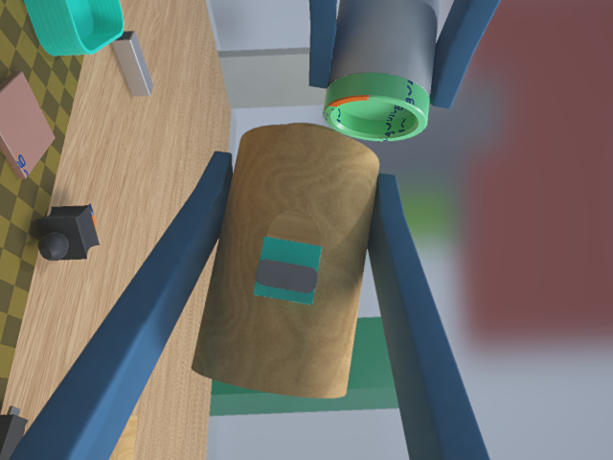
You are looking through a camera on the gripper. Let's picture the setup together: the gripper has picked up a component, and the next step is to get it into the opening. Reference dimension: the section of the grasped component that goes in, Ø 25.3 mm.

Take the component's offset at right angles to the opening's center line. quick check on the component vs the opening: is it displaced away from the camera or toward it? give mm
away from the camera, 7.3 mm

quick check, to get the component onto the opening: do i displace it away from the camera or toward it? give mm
toward the camera, 7.3 mm

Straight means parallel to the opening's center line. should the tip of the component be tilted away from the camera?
no

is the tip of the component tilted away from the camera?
yes

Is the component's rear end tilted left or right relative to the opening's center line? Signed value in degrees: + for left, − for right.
1

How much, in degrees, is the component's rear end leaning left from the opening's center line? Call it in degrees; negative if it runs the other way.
1

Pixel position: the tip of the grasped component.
[312, 139]

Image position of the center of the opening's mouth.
[373, 121]

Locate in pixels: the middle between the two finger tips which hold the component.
[302, 183]

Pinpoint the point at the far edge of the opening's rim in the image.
[369, 136]

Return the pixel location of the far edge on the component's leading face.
[312, 152]

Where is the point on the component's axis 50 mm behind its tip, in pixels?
[285, 288]

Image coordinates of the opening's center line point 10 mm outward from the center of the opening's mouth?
[369, 151]

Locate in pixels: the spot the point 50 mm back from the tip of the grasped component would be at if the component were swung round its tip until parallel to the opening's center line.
[289, 288]

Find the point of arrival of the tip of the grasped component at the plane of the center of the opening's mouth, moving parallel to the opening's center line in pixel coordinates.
[314, 123]
